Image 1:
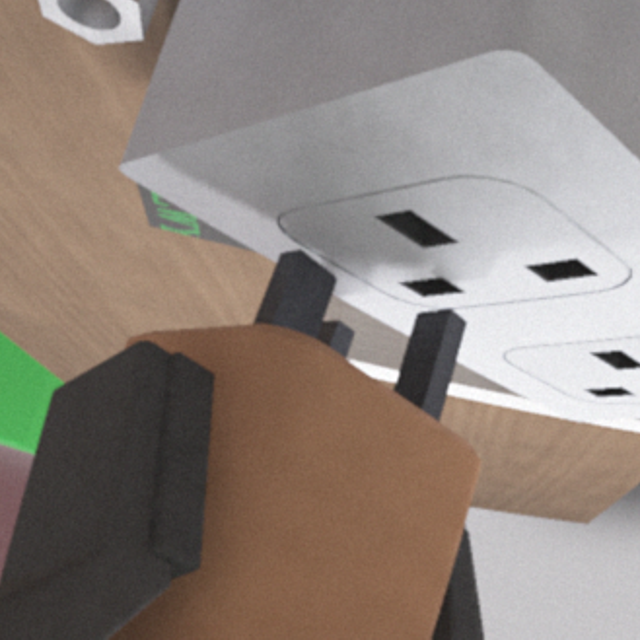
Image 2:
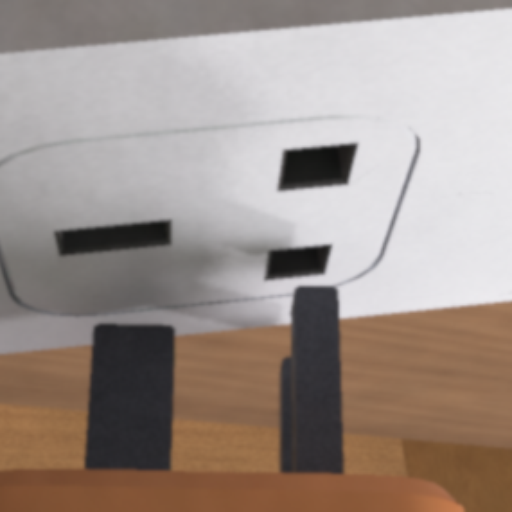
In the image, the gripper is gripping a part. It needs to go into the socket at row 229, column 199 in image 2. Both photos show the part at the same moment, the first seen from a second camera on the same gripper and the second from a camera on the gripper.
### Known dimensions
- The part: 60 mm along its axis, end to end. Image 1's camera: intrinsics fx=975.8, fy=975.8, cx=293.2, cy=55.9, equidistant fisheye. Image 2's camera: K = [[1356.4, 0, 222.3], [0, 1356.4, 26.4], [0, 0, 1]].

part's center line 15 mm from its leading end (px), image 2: (207, 486)
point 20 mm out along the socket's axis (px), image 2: (225, 461)
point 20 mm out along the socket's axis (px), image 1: (424, 399)
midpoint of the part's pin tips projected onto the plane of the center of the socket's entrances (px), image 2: (207, 302)
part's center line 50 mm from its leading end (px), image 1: (224, 621)
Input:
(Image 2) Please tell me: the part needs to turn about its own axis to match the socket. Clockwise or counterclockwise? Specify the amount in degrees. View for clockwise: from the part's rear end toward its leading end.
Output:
clockwise, 1 degree
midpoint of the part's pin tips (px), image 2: (210, 330)
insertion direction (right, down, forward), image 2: [-0.11, -0.86, 0.50]
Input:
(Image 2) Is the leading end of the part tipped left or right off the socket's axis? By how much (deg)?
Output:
right, 7 degrees
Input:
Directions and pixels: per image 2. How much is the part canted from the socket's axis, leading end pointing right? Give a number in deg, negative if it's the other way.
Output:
7
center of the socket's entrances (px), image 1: (452, 253)
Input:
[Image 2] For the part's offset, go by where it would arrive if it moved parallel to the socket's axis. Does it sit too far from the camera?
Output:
Yes.
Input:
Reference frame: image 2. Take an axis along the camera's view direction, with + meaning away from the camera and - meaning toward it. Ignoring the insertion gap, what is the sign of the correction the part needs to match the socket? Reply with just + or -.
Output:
-
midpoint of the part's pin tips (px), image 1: (344, 289)
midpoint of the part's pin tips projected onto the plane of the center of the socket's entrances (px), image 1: (349, 271)
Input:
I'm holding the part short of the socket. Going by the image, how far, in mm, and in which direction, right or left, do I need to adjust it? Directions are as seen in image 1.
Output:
13.4 mm, right
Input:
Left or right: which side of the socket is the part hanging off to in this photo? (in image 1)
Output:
left
